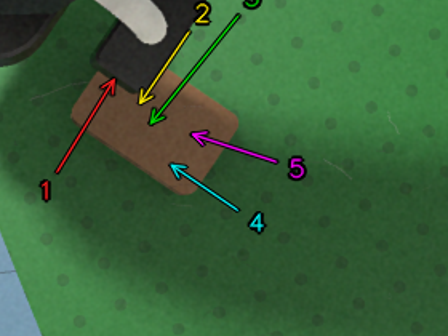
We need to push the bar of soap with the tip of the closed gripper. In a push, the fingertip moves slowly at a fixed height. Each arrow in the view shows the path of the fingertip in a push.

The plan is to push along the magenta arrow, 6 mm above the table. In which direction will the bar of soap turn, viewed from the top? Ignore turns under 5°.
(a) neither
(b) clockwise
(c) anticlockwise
a
